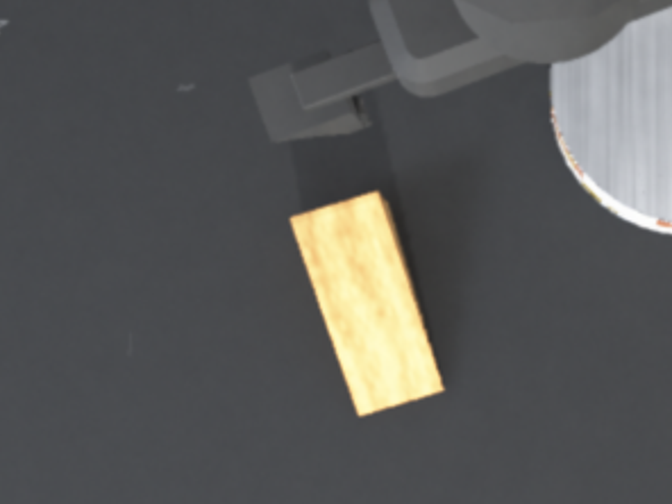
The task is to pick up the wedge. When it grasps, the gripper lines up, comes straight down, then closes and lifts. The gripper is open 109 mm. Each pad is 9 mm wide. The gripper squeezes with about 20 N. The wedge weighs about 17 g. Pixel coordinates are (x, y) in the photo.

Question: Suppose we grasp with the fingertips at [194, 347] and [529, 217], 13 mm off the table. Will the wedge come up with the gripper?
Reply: Yes
